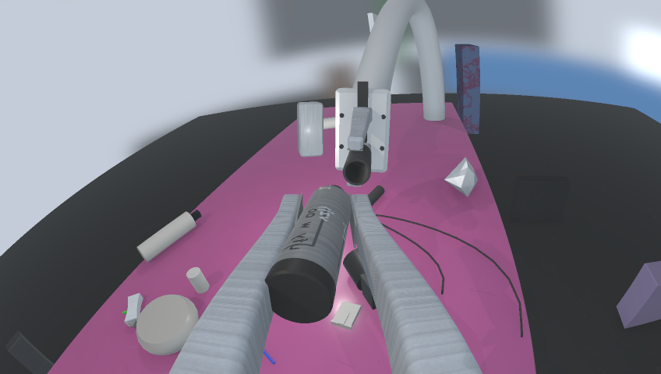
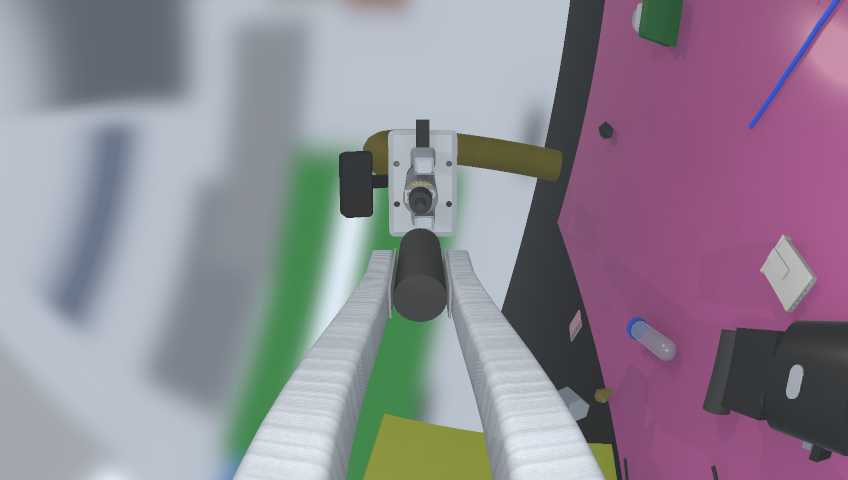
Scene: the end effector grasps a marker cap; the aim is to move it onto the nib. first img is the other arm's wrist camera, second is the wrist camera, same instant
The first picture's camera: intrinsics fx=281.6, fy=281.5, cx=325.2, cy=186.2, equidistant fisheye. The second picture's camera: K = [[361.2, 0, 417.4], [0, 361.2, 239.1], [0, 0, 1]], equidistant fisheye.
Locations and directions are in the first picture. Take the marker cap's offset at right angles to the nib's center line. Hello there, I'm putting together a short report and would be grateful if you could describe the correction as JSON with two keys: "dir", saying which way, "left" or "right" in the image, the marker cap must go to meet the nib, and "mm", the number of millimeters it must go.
{"dir": "left", "mm": 8.2}
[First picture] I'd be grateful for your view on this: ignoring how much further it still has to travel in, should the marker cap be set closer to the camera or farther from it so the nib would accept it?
farther
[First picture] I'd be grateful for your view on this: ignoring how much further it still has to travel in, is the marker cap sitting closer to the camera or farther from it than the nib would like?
closer
